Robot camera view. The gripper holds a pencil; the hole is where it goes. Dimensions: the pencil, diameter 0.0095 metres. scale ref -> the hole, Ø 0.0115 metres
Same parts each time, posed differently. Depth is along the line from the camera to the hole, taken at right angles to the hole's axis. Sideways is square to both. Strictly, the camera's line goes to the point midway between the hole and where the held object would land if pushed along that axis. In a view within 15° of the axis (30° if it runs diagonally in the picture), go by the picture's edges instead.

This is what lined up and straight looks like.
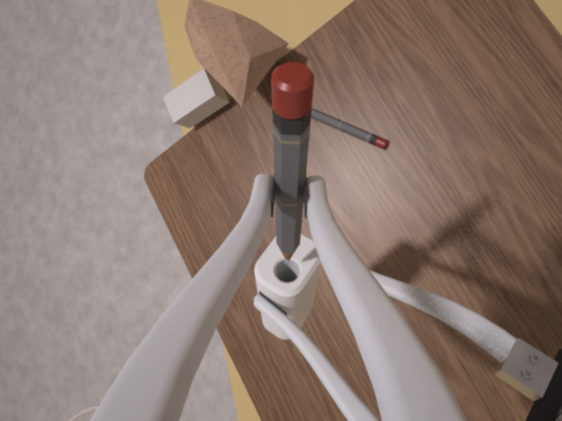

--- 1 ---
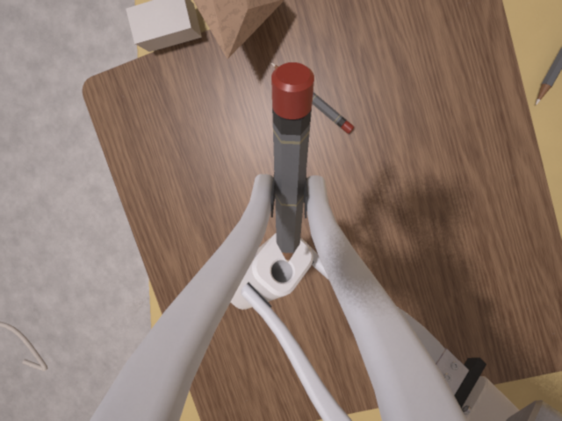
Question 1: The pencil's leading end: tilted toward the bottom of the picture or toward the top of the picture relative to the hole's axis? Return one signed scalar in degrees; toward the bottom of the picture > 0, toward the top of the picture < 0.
20

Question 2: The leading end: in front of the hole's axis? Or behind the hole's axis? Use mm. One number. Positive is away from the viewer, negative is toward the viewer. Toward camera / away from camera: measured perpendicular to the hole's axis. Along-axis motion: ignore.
-5

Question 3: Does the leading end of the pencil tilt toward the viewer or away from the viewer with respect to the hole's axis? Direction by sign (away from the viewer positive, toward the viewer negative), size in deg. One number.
10

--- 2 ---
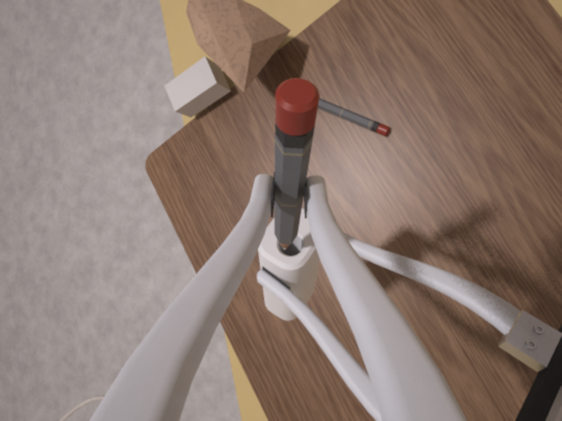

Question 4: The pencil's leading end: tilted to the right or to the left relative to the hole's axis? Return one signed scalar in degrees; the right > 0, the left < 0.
-1

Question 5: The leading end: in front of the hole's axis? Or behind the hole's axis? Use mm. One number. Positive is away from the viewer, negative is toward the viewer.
-4

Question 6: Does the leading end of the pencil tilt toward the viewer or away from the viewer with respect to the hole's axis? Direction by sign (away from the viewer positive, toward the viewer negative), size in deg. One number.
6

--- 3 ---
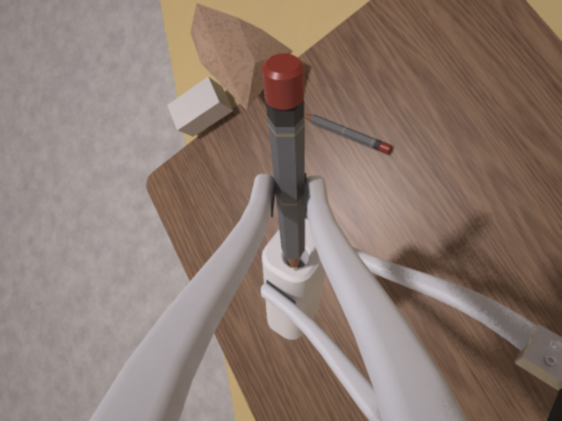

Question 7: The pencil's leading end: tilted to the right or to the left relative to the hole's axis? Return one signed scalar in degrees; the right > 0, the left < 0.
3

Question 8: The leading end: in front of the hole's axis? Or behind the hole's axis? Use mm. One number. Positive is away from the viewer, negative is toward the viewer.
-7

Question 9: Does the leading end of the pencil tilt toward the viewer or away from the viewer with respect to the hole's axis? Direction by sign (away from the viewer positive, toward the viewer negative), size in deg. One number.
0

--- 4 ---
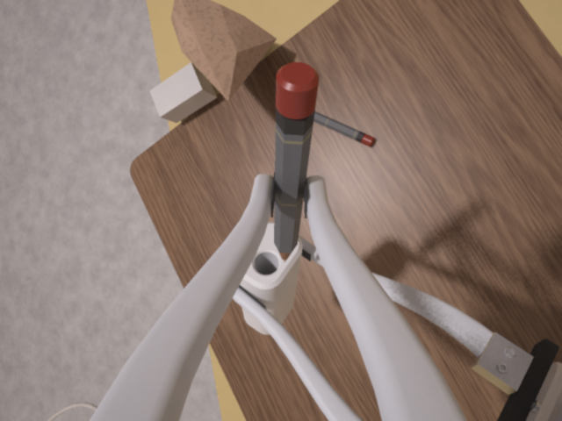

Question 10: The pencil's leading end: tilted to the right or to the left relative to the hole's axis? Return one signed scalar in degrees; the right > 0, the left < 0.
0

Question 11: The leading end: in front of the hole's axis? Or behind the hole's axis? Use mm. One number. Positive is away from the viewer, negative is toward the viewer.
-2

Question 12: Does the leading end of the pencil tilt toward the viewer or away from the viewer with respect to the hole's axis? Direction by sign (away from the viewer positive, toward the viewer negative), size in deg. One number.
0

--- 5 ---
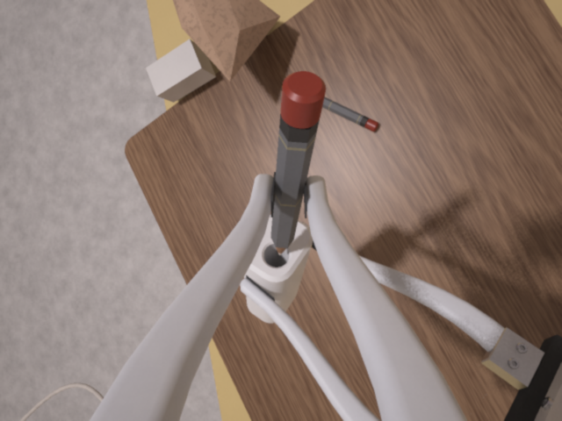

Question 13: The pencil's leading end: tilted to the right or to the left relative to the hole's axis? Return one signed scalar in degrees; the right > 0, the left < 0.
0

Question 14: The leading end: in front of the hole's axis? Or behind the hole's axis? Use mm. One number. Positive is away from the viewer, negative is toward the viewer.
0

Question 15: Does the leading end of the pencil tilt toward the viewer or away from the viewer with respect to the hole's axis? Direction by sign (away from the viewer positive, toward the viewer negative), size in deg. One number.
1
